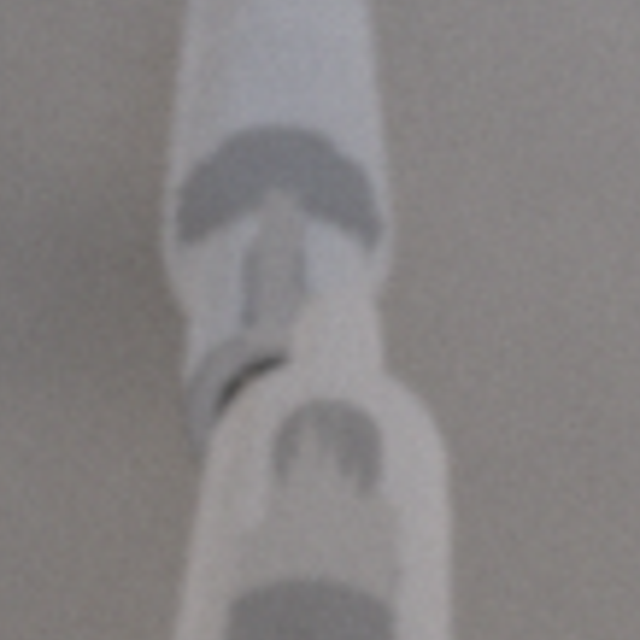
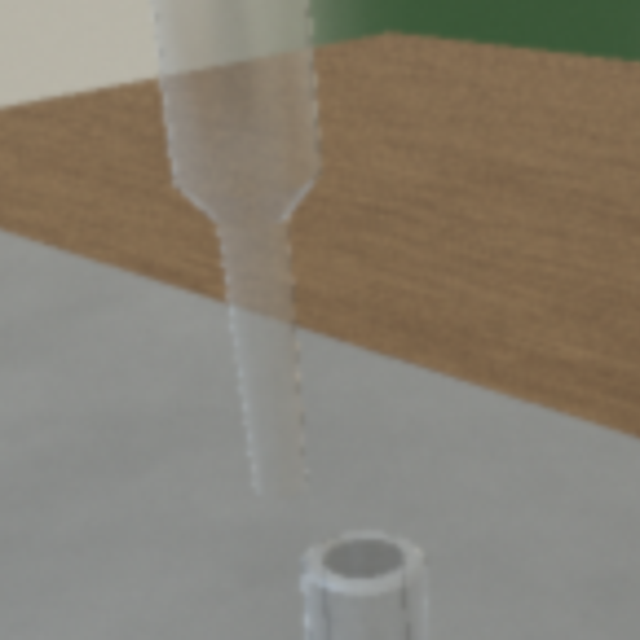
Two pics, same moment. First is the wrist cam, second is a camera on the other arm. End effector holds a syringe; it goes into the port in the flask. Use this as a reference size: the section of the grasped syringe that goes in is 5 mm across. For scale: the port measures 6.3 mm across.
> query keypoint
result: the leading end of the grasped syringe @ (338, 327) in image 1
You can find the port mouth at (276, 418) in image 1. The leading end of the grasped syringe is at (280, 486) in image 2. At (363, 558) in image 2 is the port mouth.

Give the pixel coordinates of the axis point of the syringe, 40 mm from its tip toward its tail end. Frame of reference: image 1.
(317, 592)

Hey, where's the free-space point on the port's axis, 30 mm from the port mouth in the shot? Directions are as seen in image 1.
(276, 635)

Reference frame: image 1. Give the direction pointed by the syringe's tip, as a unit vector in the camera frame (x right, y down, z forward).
[0.05, -0.14, 0.99]

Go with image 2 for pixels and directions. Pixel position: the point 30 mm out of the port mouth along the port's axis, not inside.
(348, 170)

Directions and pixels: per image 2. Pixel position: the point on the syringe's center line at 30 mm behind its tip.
(239, 95)

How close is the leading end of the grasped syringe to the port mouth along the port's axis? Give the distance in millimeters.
4.9 mm

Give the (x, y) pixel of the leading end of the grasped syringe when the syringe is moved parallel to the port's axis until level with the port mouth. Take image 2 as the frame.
(284, 542)

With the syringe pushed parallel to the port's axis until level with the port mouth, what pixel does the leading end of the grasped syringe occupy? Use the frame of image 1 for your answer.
(337, 299)

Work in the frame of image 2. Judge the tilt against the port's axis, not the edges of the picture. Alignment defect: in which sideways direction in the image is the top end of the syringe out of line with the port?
Left

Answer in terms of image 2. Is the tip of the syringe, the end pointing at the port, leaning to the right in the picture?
Yes

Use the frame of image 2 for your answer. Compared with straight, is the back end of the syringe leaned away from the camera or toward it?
Toward the camera

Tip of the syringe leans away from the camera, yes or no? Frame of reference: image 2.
Yes

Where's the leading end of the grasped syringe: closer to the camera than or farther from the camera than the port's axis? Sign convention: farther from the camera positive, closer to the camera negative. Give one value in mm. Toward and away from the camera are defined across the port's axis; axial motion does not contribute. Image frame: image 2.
3.3

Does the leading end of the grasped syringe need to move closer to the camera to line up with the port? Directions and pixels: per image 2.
Yes

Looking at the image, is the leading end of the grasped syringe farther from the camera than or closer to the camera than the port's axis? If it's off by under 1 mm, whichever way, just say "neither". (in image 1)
Closer

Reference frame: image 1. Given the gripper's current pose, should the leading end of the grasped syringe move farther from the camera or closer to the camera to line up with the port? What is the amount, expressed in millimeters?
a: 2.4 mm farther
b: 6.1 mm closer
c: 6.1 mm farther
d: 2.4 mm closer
c

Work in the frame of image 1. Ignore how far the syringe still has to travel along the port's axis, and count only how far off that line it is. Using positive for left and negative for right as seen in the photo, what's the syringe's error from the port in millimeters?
-3.1 mm
